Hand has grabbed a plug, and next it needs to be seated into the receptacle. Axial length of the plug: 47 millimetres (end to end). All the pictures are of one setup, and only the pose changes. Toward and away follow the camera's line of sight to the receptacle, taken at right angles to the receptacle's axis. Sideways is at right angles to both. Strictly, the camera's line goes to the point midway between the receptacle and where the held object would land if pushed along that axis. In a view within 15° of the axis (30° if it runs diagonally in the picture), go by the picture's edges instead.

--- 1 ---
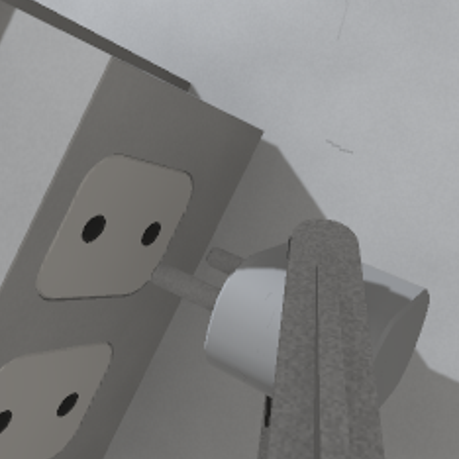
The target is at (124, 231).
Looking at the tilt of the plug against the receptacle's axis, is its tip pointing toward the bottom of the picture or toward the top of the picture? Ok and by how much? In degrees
6° down
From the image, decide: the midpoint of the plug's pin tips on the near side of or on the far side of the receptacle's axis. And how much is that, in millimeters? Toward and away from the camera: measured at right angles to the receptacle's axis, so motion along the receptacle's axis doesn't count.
8.4 mm to the far side
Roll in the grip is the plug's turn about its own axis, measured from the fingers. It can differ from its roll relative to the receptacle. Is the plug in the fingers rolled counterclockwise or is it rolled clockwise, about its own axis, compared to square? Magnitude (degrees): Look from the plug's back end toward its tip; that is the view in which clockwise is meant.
25° clockwise

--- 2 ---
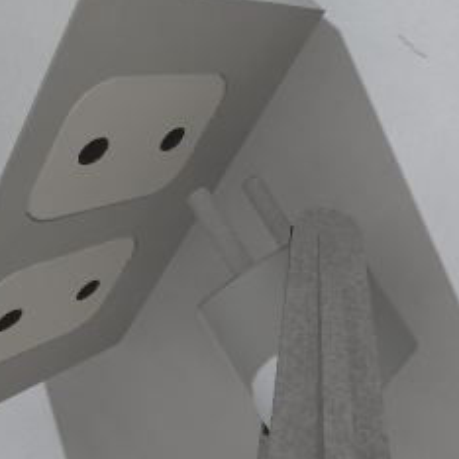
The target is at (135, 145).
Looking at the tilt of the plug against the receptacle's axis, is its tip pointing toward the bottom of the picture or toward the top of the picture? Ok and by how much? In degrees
13° up
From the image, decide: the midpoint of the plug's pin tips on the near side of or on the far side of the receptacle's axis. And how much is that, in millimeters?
17.3 mm to the far side
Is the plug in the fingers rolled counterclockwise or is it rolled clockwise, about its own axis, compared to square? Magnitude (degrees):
26° clockwise

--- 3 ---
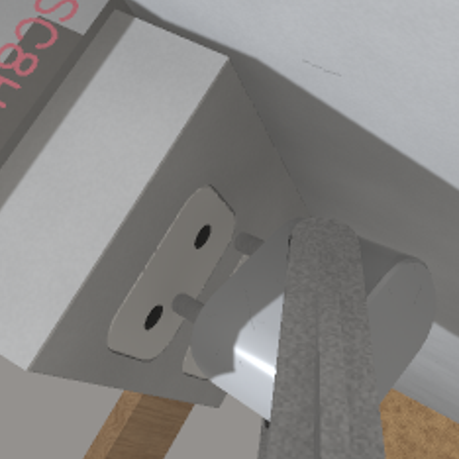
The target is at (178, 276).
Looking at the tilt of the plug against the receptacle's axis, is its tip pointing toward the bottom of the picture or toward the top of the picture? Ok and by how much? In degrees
0°
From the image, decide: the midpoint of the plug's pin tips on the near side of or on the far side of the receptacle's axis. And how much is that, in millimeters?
7.4 mm to the far side
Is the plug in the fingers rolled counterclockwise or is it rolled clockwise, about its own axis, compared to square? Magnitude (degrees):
20° counterclockwise
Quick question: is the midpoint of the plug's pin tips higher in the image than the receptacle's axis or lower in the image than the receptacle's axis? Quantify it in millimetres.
4.1 mm higher

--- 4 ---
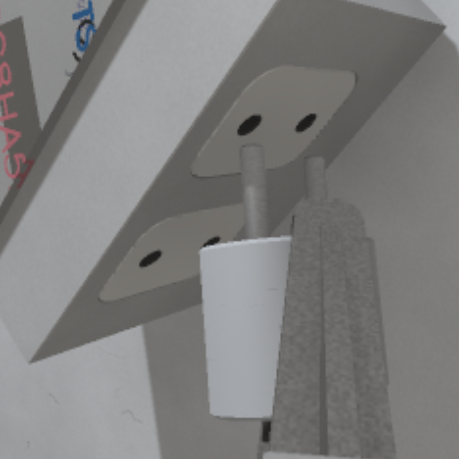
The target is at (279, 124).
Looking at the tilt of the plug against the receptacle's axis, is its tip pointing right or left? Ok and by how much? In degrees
34° right
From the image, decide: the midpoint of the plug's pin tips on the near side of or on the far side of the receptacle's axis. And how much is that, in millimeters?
4.5 mm to the near side
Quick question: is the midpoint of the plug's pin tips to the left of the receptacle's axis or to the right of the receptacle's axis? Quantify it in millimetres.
2.7 mm left

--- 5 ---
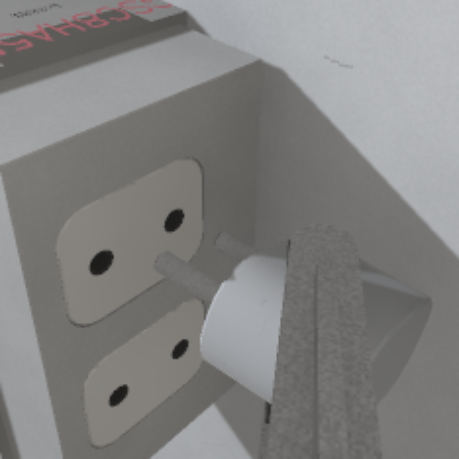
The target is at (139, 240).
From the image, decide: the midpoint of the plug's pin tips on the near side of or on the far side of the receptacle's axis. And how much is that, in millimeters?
1.4 mm to the far side
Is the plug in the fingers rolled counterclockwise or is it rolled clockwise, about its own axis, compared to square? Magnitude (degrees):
20° clockwise
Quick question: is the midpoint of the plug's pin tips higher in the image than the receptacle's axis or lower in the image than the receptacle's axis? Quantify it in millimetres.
4.2 mm higher

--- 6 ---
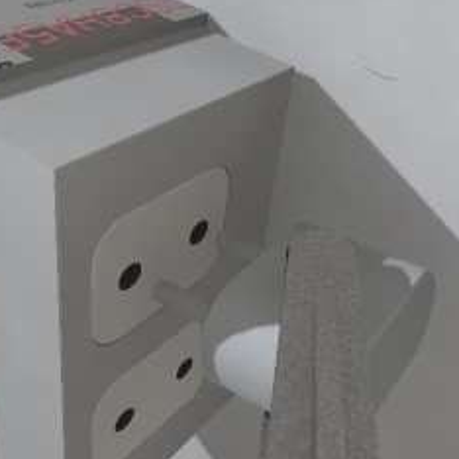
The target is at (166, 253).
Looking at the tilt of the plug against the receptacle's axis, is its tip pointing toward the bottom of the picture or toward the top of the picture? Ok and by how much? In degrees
5° down
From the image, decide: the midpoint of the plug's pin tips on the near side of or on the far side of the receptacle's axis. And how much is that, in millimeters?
9.0 mm to the far side
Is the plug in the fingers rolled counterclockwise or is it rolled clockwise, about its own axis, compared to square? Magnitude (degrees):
1° counterclockwise

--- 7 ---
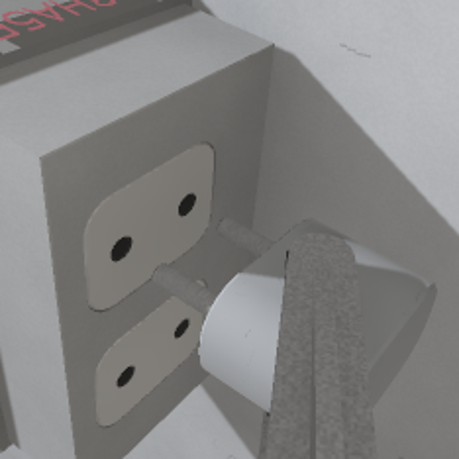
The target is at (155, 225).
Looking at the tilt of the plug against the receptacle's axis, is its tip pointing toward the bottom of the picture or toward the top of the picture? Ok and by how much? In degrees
0°
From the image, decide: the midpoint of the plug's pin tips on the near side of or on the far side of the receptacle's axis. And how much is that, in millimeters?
0.0 mm
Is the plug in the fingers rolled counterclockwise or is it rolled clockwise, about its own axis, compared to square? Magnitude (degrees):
0°
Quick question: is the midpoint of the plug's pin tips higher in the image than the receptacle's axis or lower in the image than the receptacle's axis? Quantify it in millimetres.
0.0 mm

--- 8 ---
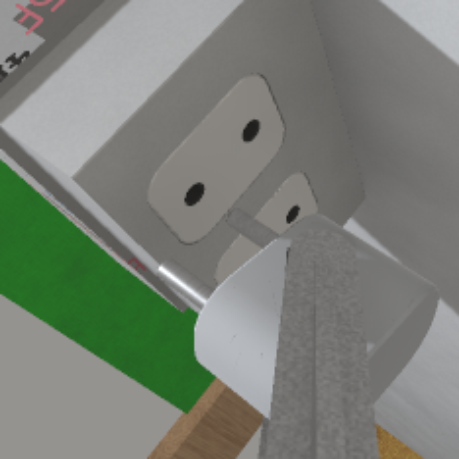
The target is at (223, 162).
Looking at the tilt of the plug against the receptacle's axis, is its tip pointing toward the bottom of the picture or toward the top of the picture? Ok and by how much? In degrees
0°
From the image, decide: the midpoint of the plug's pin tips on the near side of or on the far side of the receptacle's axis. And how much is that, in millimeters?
3.3 mm to the near side
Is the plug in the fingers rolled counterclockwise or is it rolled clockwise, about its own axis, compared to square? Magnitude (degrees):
8° counterclockwise
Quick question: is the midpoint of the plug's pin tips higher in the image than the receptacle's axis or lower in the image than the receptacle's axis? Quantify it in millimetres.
16.5 mm lower
